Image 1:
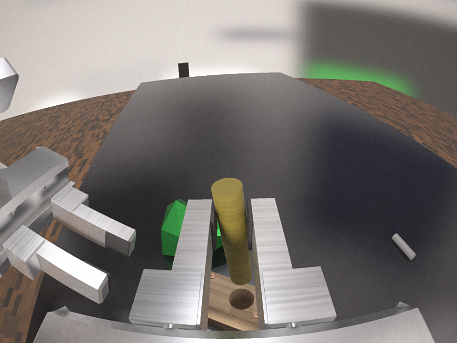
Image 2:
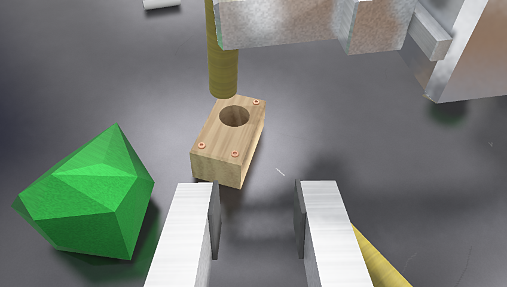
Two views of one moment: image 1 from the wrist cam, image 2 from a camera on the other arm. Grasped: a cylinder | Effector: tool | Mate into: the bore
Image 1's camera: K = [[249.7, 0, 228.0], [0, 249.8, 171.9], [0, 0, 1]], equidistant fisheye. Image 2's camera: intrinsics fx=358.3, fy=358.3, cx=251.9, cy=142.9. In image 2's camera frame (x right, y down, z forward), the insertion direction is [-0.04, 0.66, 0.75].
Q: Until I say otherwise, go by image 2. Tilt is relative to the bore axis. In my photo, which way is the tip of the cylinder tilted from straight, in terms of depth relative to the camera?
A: Away from the camera

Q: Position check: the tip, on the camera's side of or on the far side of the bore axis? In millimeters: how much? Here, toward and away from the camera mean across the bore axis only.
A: Camera's side, 1 mm

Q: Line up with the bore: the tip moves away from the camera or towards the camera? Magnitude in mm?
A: Away, 1 mm

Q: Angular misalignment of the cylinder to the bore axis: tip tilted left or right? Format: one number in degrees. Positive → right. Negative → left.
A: -1
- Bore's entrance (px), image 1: (241,298)
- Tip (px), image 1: (241,275)
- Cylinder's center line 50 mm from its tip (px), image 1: (233,226)
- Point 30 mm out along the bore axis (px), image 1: (242,277)
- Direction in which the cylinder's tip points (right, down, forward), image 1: [0.13, 0.84, 0.52]
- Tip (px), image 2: (223,89)
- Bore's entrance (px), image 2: (234,115)
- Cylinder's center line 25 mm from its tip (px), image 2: (223,55)
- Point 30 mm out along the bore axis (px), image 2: (234,77)
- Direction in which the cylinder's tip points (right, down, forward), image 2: [-0.06, 0.58, 0.81]
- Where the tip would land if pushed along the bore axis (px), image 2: (223,116)
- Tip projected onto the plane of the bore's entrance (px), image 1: (240,291)
